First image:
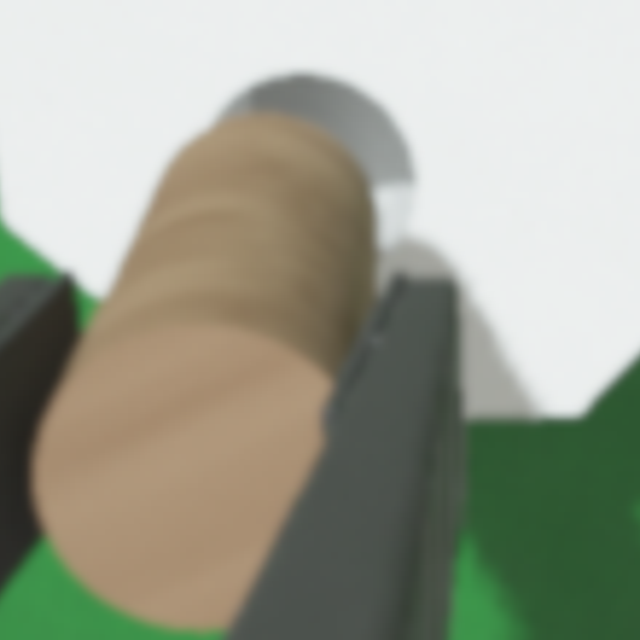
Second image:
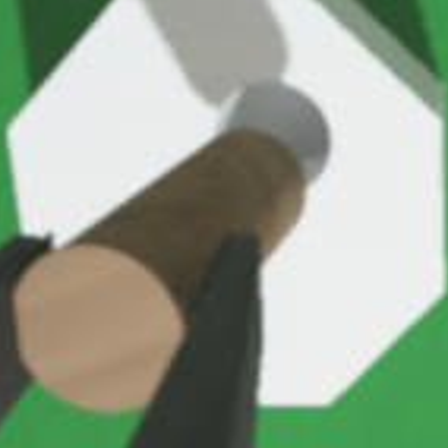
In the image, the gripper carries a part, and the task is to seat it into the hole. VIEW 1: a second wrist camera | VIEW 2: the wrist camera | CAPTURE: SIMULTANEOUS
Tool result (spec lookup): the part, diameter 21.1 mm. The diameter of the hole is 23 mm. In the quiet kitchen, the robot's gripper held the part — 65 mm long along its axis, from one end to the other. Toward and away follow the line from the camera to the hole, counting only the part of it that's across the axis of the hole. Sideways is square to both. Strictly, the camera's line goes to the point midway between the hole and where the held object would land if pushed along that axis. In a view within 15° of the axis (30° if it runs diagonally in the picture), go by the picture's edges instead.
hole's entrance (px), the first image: (307, 178)
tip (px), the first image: (265, 224)
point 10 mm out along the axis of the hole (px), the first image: (293, 202)
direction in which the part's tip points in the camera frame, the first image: [-0.15, -0.31, 0.94]
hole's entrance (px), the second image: (272, 140)
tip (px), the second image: (247, 189)
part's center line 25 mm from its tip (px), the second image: (201, 232)
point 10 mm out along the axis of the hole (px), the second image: (264, 152)
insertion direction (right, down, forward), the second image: [0.04, -0.33, 0.94]
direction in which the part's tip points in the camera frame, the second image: [0.14, -0.33, 0.93]
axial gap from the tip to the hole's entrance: 27.3 mm
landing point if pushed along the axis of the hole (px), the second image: (272, 153)
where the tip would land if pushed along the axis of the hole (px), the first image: (308, 155)
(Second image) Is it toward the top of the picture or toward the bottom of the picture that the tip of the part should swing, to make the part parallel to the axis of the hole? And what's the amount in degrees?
0°
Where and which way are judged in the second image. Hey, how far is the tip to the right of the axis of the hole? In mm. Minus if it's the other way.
-0.2
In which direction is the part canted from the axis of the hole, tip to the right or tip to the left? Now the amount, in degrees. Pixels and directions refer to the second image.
6° right
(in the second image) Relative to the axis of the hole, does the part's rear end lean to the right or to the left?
left
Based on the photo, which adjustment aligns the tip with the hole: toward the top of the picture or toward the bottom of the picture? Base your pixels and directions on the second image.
up
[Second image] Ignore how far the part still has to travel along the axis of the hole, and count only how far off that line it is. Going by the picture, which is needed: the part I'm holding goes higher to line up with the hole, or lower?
higher
